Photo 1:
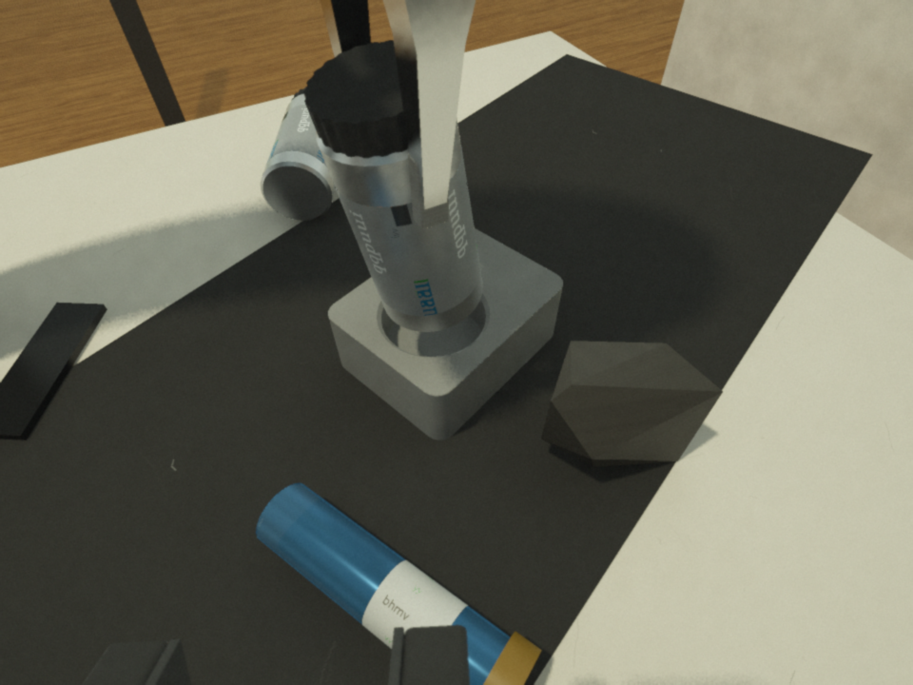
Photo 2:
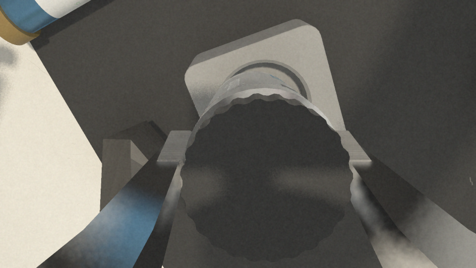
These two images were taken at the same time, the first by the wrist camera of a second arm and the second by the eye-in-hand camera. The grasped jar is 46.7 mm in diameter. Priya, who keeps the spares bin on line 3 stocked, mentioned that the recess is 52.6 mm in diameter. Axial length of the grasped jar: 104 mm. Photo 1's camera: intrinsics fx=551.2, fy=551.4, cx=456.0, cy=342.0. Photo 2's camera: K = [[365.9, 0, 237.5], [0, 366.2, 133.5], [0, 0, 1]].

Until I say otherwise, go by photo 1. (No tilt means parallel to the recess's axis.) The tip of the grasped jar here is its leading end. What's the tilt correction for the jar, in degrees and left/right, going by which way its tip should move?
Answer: 8° left
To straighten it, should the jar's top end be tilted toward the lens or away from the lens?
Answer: Away from the lens, 5 degrees.
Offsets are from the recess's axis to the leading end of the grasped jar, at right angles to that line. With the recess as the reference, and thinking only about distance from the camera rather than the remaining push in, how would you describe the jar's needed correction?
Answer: Further from the camera
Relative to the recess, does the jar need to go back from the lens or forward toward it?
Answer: Back from the lens, 7.3 mm.
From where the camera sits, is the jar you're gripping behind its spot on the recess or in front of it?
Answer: In front
